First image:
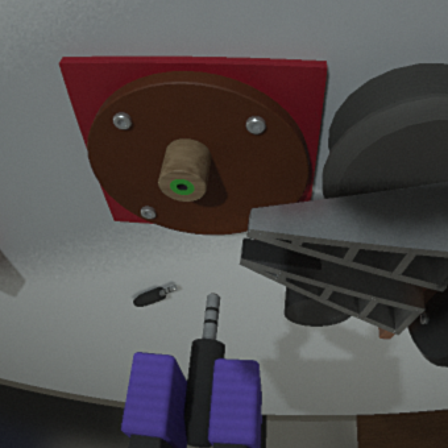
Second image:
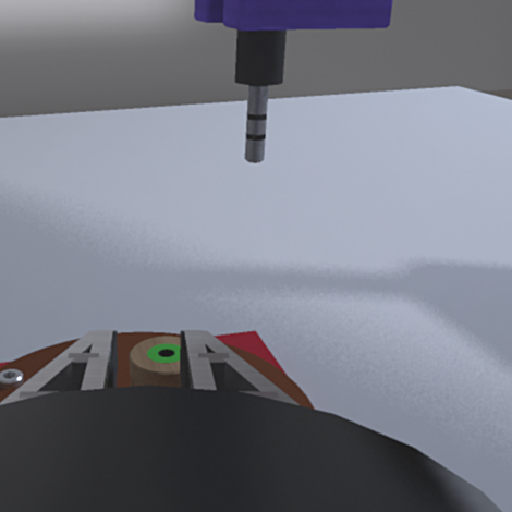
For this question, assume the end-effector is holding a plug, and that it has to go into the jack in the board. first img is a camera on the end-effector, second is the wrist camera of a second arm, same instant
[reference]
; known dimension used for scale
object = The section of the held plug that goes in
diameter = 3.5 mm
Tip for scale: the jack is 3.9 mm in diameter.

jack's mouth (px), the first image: [182, 187]
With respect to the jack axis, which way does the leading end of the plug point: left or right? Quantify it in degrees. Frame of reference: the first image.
1 degree right
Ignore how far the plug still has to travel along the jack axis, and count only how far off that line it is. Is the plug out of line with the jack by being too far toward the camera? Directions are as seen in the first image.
Yes
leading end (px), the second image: [254, 161]
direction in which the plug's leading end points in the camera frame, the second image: [0.00, 0.93, 0.37]
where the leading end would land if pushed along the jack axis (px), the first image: [229, 161]
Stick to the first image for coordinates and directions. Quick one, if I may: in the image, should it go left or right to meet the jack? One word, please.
left
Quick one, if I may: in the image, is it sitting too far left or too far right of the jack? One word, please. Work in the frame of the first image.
right
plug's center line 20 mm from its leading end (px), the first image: [206, 367]
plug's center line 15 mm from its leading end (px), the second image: [259, 76]
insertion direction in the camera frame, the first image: [0.01, -0.72, 0.69]
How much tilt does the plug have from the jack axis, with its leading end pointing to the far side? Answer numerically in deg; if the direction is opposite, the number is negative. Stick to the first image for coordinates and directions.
+2
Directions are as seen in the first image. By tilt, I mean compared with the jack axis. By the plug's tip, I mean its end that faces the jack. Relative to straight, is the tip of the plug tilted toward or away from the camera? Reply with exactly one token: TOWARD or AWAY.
AWAY
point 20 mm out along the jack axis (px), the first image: [172, 235]
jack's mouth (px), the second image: [166, 353]
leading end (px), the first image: [213, 295]
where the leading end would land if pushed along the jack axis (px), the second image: [249, 385]
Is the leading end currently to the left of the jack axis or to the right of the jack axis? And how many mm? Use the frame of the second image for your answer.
18 mm right
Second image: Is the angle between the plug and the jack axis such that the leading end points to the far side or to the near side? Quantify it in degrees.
1 degree to the near side
